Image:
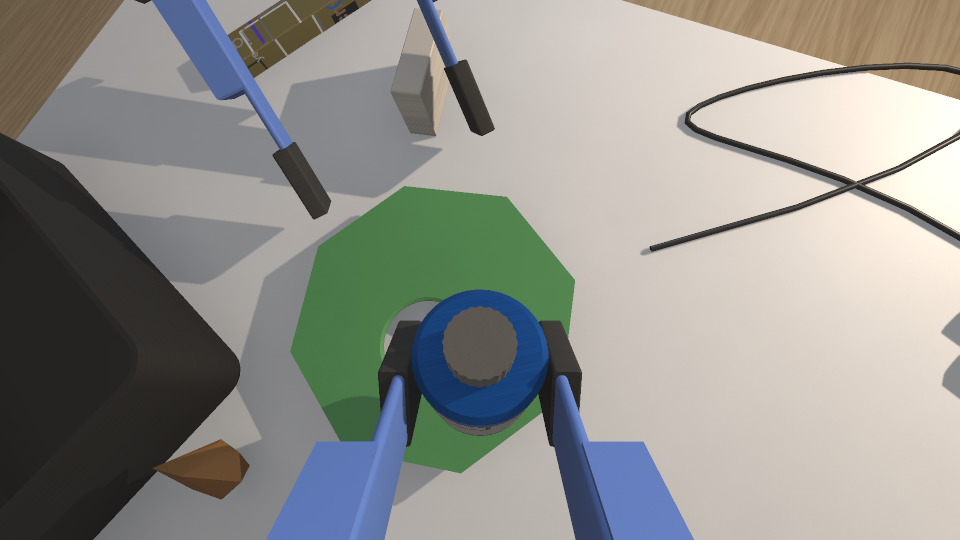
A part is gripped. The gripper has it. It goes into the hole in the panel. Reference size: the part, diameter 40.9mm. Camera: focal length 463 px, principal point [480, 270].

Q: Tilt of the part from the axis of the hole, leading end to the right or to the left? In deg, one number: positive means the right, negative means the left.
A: -7

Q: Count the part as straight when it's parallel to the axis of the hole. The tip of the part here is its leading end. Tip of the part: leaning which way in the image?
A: Left

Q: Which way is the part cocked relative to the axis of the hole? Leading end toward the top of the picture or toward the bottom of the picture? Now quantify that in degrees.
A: Down, 7 degrees

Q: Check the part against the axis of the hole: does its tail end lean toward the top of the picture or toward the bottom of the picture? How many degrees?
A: Up, 7 degrees

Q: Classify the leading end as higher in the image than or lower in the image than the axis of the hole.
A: Lower

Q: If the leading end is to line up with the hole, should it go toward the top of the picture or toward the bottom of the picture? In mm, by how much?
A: Up, 19 mm

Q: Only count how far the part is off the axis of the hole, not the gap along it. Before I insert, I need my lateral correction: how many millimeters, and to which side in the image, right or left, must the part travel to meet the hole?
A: 30 mm, left

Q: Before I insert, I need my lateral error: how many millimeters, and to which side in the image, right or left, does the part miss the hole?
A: 30 mm, right

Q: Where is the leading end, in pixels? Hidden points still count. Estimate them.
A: [479, 382]

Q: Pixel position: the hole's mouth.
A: [425, 343]

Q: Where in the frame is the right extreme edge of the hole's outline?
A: [468, 342]

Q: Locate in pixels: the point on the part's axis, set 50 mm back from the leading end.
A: [479, 355]

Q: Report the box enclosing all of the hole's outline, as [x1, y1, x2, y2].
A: [382, 300, 468, 387]

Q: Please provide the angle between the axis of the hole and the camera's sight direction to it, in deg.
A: 15 degrees

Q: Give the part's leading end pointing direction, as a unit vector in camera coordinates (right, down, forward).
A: [0.00, 0.39, 0.92]

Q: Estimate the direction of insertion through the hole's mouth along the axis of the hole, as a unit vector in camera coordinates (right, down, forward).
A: [0.12, 0.26, 0.96]

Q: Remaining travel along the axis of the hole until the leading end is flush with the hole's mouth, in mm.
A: 29 mm

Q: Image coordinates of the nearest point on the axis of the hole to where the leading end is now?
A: [408, 335]
